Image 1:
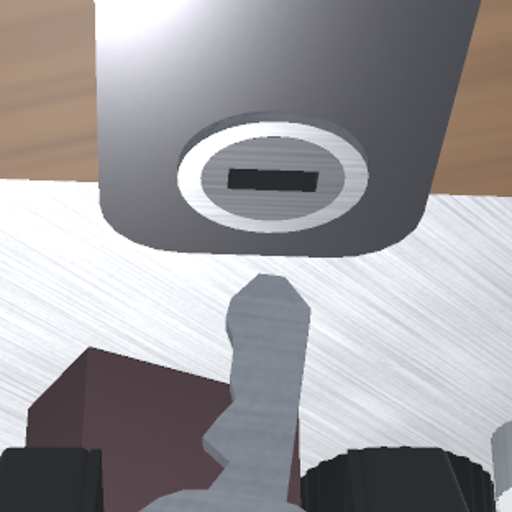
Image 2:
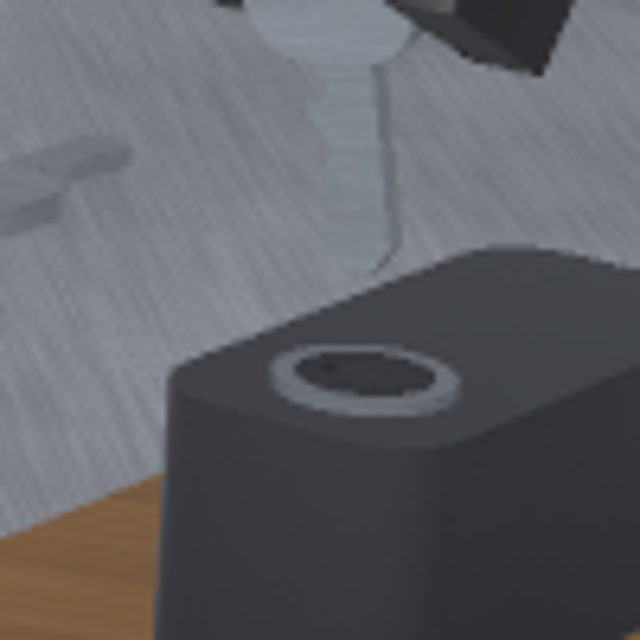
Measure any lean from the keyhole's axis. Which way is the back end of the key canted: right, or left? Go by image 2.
It's canted left.
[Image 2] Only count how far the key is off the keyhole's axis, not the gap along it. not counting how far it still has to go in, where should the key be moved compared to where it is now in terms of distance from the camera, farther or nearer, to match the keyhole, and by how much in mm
farther, 1.1 mm
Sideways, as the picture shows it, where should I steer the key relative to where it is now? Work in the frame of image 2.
Further right
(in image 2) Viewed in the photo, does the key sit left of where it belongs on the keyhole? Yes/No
Yes
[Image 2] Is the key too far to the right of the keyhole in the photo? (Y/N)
N
